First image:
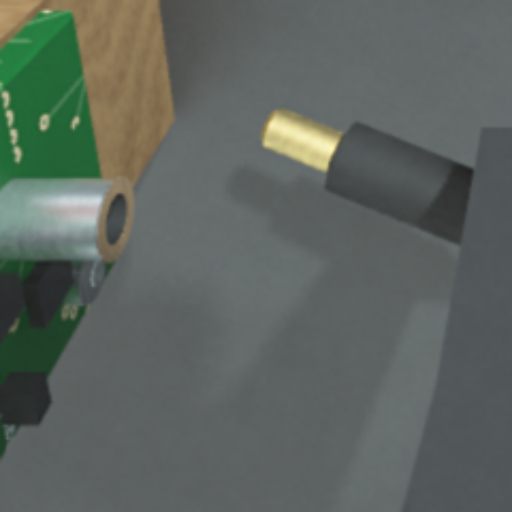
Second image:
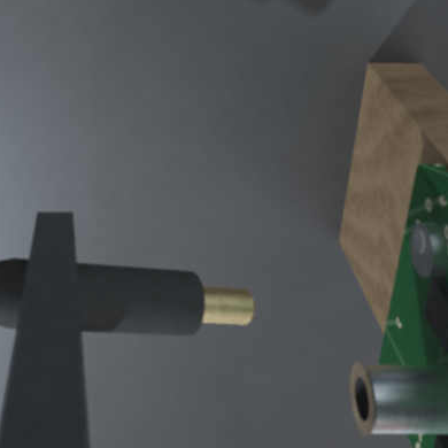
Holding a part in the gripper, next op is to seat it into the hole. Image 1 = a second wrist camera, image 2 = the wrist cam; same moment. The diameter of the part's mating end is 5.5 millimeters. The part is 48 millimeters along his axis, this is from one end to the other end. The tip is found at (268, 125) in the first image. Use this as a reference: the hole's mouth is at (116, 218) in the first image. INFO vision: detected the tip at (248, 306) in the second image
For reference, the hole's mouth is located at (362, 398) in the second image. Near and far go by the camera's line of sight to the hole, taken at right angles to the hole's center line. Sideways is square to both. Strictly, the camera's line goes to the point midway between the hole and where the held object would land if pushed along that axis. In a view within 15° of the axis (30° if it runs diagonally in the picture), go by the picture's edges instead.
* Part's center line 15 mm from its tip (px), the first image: (369, 166)
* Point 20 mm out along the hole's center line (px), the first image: (290, 219)
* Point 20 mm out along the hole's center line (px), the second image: (223, 399)
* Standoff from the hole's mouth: 12.6 mm
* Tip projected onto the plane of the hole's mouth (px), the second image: (324, 306)
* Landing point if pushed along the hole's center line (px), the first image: (174, 124)
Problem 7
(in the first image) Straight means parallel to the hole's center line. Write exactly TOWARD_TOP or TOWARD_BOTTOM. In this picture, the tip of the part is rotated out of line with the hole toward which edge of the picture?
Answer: TOWARD_TOP
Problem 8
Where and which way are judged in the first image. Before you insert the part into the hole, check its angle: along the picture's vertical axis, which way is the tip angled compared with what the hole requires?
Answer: Up
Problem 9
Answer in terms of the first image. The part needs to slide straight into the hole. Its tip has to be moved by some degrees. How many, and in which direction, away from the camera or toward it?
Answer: 2 degrees, toward the camera.
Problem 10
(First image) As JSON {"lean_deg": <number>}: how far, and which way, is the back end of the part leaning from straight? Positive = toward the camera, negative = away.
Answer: {"lean_deg": 2}
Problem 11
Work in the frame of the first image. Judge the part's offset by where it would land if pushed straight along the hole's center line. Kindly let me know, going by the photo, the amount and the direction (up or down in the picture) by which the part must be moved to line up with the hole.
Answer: Down, 11.4 mm
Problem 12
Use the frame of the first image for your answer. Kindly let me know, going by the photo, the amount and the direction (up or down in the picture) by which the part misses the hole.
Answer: Up, 11.4 mm
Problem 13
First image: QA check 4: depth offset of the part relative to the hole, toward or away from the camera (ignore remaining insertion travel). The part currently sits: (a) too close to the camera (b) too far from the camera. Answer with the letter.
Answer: b
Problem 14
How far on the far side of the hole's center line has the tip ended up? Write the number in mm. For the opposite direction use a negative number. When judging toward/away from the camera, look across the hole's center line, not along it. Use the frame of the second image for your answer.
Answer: +13.5
